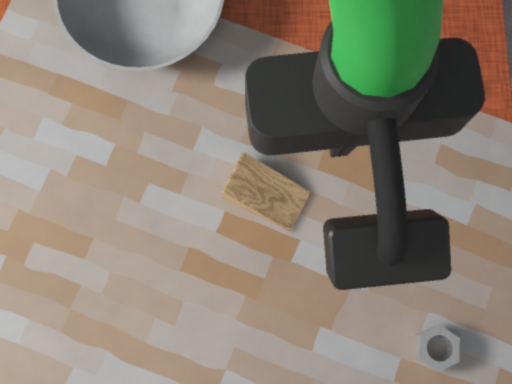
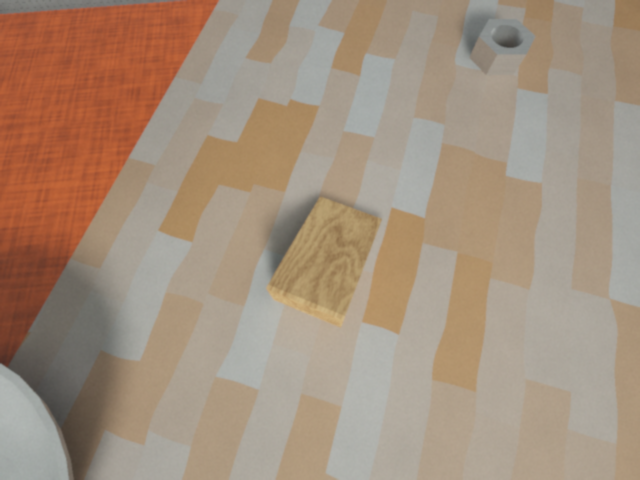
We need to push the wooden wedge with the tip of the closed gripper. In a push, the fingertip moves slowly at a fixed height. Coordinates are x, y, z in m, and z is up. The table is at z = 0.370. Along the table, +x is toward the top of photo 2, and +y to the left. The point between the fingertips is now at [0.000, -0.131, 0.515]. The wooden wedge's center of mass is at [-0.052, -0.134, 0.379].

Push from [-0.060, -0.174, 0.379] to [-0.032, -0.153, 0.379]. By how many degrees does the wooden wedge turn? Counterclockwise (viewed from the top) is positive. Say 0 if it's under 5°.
26
